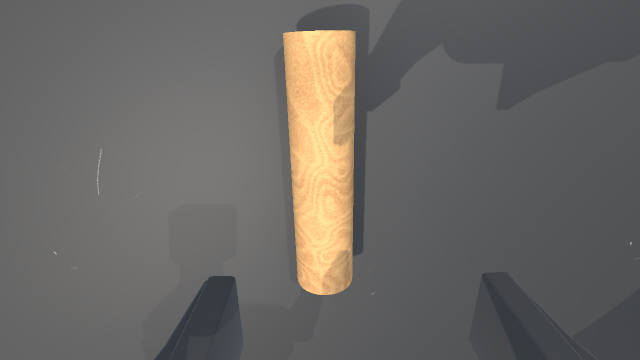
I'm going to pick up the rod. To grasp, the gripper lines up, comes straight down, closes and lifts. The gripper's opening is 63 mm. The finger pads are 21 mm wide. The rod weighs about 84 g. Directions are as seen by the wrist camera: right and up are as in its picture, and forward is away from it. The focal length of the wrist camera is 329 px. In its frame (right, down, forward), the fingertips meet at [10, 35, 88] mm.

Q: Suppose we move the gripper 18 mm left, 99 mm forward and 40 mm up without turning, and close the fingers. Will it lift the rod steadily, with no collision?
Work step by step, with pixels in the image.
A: Open fingertips: [251, 171] and [361, 169]
Their height above the table: 16 mm
Way in: clear.
The fingers overlap it by 19 mm from their tips.
Width at the pads: 34 mm
Once gripped, the pads press on it head-on.
Weight: about 84 g
Center of mass: [322, 171], 1 mm horizontally from the middle of where it's gripped
The pads can hold that.
Answer: Yes.
